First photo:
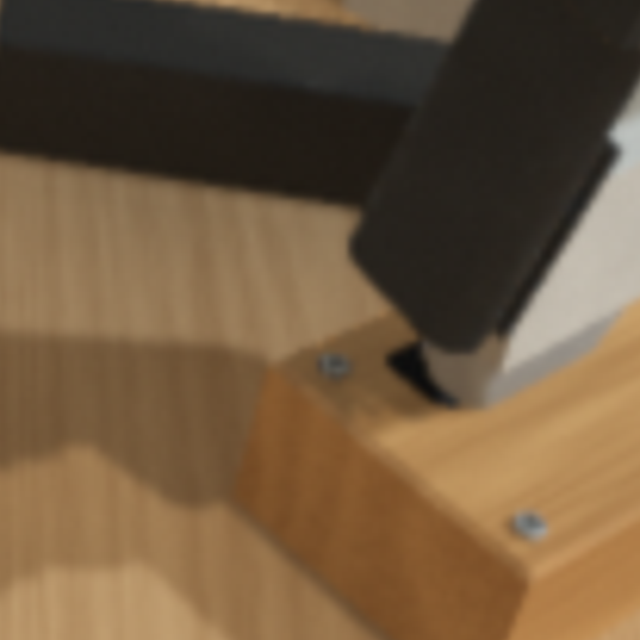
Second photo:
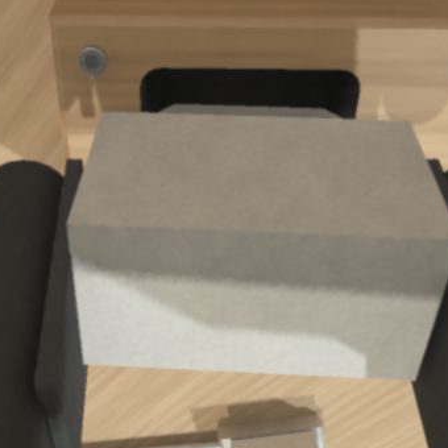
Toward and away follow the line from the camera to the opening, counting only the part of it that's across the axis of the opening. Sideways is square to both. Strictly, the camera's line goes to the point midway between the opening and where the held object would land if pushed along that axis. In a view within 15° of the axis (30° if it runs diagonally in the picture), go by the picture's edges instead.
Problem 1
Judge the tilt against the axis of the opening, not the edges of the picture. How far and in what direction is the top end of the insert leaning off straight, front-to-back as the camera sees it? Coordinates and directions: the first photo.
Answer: 2° toward the camera

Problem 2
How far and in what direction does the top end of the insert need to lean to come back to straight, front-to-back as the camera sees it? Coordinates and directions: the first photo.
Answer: 2° away from the camera

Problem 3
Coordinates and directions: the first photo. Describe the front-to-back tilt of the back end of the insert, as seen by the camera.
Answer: Leaning toward the camera

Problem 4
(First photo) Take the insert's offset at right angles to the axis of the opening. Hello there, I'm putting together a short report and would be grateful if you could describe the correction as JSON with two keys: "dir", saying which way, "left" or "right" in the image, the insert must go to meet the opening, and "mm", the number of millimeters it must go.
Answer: {"dir": "left", "mm": 3.2}

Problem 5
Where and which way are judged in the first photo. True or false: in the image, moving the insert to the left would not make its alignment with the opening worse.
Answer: True

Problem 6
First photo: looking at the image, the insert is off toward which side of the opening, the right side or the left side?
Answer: the right side

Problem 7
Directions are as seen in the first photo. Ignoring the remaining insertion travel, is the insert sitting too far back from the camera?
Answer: No.

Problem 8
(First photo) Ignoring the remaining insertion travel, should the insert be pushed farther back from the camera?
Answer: Yes.

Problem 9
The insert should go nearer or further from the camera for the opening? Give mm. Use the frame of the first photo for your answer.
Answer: Further, 1.8 mm.
